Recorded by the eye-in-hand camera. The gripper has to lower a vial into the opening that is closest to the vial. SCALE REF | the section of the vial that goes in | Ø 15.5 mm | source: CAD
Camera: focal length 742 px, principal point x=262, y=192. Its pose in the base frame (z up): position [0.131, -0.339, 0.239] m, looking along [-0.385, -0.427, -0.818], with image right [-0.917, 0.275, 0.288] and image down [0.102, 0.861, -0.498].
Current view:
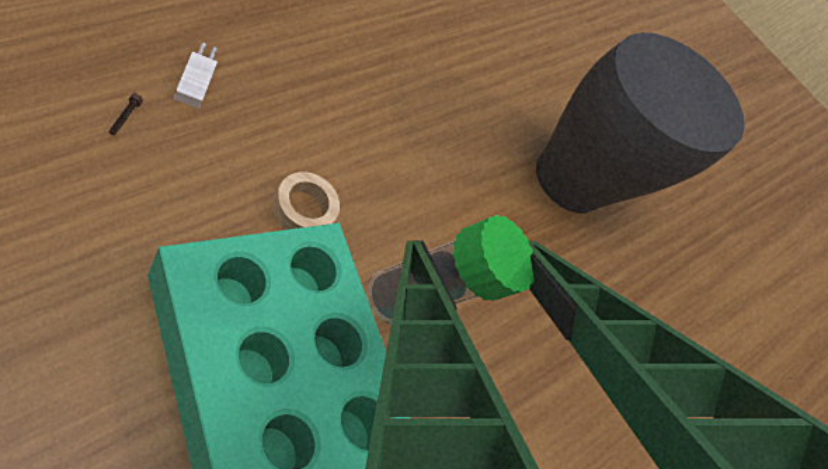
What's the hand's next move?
Tilt the vial's tail end 17.0 degrees left and 5.1 degrees up in the image, pivoting on its leading end. Move the vial 1 mm right. Then slide it straight in.

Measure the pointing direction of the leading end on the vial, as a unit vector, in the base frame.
[0.25, -0.17, -0.95]

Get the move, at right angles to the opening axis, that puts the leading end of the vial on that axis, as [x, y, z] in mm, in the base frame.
[-1.0, 0.0, 0.0]

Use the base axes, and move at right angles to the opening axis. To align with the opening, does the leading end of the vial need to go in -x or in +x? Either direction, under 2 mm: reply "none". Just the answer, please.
none

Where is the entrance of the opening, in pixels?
x=340, y=340

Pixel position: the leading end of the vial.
x=385, y=298

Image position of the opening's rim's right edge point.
x=363, y=343

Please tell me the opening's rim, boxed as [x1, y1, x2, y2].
[316, 316, 363, 365]

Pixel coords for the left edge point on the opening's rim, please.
x=316, y=338

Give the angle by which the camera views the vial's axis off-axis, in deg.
45.9 degrees

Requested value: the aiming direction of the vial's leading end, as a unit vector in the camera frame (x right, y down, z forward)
[-0.55, 0.35, 0.75]

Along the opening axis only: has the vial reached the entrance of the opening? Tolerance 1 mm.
no

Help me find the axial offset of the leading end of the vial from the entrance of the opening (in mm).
37 mm

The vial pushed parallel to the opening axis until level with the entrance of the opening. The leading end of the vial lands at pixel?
x=337, y=341

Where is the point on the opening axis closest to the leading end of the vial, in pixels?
x=388, y=297
